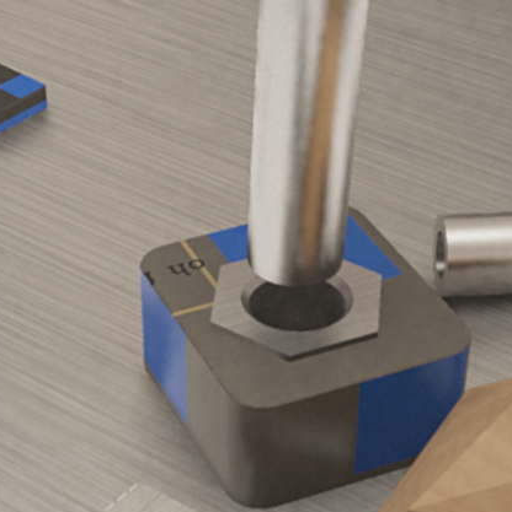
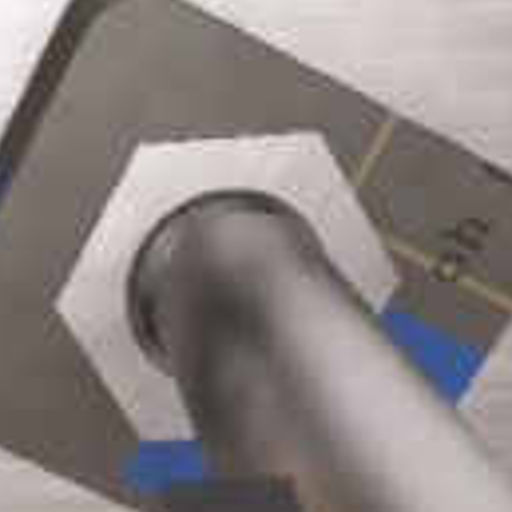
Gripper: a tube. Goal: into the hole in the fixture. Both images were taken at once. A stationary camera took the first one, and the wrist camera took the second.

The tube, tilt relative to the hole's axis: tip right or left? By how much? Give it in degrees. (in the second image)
right, 2.2 degrees
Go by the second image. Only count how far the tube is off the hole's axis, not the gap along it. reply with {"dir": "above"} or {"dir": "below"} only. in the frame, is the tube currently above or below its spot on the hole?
{"dir": "above"}
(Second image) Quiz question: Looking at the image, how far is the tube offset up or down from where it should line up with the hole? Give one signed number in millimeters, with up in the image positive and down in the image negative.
+1.3 mm
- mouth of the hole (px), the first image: (297, 297)
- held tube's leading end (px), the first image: (294, 257)
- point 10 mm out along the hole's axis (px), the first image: (298, 256)
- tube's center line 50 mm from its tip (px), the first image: (312, 23)
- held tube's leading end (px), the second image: (244, 302)
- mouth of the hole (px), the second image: (227, 292)
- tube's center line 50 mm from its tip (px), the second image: (330, 454)
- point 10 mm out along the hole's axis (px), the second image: (243, 314)
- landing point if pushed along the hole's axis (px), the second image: (227, 280)
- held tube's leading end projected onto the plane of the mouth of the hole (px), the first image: (293, 300)
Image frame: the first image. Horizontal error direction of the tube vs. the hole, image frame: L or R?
L
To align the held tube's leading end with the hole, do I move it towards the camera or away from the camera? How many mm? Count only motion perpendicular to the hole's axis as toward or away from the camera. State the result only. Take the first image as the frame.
away, 1.1 mm
